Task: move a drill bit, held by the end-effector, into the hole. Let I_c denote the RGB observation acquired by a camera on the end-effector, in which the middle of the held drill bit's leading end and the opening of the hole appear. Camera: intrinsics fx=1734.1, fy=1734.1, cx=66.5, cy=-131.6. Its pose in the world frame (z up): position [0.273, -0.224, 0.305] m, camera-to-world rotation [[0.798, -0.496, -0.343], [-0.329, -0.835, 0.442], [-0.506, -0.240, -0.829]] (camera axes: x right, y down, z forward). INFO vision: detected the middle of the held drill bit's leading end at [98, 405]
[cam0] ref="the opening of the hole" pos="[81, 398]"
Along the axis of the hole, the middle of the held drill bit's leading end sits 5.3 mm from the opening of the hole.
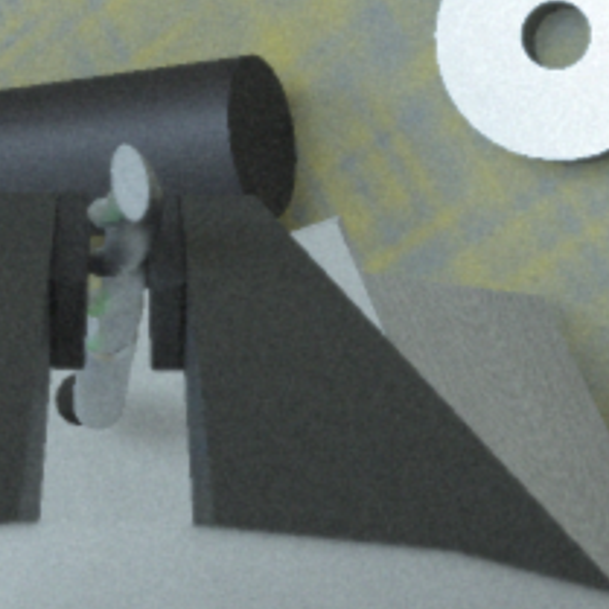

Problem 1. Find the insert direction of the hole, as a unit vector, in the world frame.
[-0.51, 0.00, -0.86]
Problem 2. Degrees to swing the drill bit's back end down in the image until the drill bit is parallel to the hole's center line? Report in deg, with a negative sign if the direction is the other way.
0
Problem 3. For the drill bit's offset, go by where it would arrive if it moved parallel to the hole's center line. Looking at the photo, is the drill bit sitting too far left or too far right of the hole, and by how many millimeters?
Too far right, 2 mm
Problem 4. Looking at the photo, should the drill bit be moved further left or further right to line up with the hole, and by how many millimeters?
Further left, 2 mm
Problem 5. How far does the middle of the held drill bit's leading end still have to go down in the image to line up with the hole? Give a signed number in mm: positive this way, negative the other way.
-2
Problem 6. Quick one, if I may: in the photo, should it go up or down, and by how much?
Up, 2 mm
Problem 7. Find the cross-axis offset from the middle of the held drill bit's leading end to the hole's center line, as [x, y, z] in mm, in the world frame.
[-1.0, 2.1, 0.6]
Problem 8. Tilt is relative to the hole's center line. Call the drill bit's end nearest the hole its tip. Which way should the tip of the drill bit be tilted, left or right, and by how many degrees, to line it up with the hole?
Right, 2 degrees
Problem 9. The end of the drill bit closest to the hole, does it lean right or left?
It leans left.
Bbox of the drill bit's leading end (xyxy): [78, 384, 118, 425]
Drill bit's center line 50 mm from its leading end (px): [116, 279]
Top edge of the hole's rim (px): [81, 372]
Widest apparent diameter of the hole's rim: 52 px
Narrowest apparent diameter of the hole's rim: 50 px
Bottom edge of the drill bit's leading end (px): [98, 425]
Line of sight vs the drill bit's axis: 11°
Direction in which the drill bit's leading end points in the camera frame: [-0.01, 0.46, 0.89]
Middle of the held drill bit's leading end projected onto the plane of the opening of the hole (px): [98, 414]
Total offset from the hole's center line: 2 mm
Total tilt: 2°
